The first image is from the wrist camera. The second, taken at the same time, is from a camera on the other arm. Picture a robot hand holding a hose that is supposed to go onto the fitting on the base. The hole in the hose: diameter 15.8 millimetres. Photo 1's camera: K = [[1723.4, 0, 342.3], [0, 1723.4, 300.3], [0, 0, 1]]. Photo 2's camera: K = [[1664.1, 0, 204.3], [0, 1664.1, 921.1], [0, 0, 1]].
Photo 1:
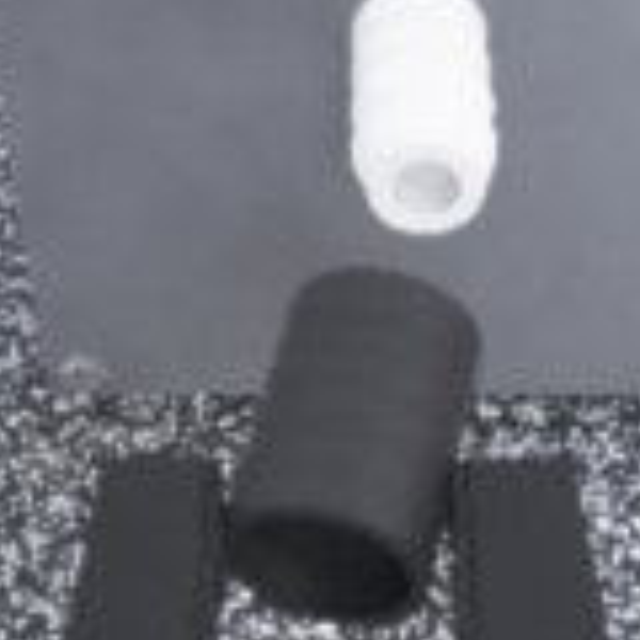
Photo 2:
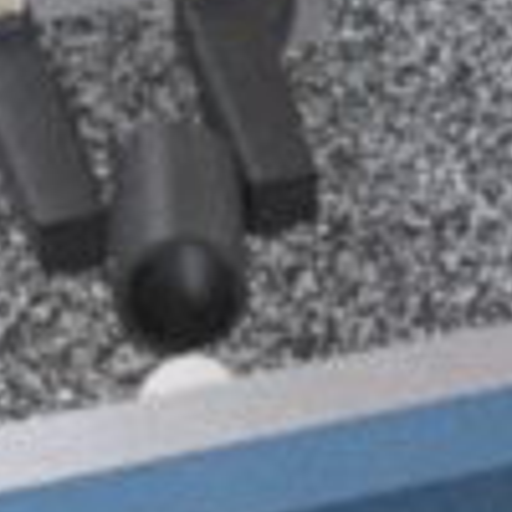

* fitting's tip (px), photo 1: (426, 188)
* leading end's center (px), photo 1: (385, 331)
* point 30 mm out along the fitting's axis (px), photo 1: (437, 401)
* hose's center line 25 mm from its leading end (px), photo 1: (327, 550)
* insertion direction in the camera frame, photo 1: [0.00, -0.69, 0.73]
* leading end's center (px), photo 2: (181, 298)
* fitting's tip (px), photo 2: (185, 392)
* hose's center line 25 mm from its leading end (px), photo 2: (174, 190)
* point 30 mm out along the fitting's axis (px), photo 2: (129, 235)
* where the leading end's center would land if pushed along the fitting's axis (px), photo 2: (218, 398)
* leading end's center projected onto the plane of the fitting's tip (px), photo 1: (382, 205)

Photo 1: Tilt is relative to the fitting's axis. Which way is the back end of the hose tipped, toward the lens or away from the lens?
Away from the lens

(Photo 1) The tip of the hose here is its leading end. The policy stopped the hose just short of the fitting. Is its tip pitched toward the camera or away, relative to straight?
Its tip is pitched toward the camera.

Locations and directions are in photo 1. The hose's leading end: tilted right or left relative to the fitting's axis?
right

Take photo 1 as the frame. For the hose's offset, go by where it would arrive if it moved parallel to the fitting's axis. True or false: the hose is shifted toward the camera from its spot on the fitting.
False

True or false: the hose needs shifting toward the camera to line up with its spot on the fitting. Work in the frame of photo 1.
True
